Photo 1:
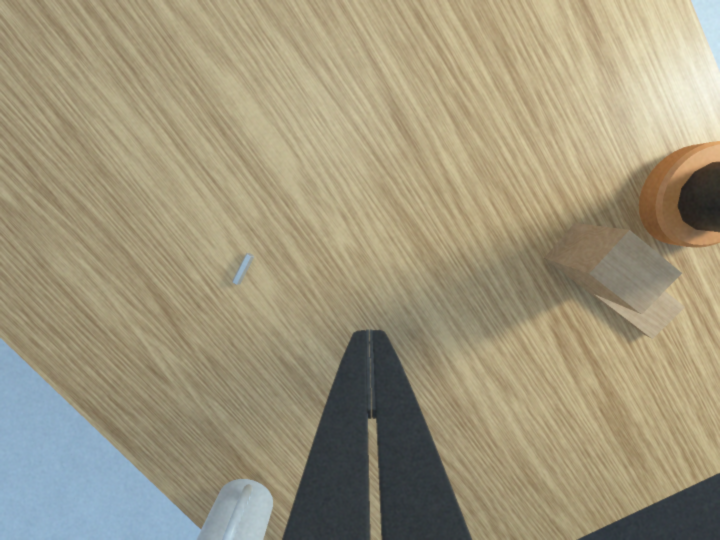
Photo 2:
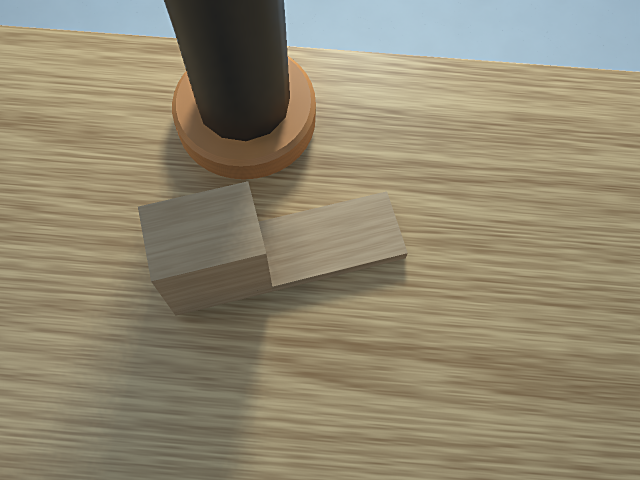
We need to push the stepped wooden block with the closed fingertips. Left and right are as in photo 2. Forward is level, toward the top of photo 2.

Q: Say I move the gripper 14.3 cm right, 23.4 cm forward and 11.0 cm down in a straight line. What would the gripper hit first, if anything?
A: Nothing
